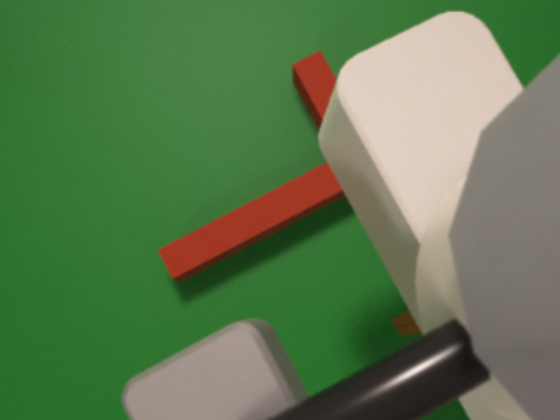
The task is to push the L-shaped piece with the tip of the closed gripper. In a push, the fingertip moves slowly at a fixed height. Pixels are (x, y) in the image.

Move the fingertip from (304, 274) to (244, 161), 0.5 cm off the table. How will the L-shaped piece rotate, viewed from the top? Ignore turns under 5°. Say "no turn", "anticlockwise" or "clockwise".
clockwise
